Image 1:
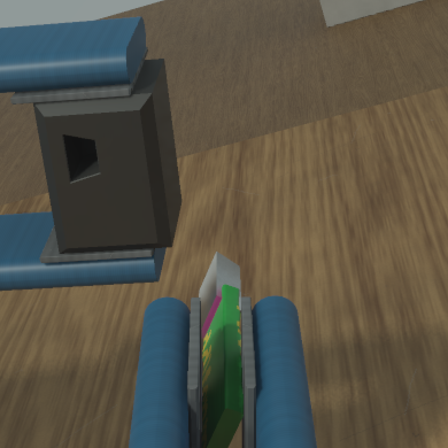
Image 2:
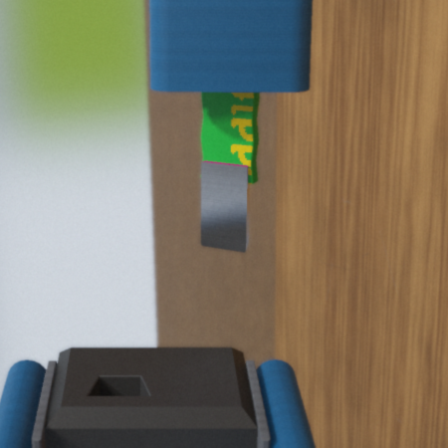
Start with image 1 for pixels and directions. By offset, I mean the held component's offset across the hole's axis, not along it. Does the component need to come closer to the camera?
Yes.
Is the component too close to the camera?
No.
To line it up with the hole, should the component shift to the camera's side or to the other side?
the camera's side
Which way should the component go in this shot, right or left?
It should go left.
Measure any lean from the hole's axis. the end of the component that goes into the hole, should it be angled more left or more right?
right
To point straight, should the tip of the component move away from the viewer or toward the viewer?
toward
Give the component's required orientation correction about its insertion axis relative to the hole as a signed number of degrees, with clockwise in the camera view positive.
-27°
